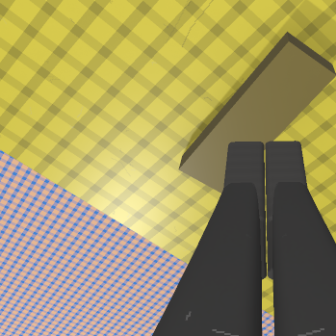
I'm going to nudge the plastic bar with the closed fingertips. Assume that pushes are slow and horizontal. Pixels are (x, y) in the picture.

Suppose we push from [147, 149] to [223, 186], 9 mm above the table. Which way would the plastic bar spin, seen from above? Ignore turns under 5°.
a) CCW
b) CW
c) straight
a
